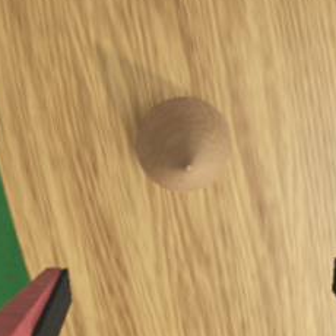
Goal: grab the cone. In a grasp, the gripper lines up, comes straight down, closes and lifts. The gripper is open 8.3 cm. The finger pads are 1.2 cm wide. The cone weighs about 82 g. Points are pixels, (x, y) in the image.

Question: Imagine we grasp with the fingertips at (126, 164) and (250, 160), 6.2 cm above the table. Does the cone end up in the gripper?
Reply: Yes.
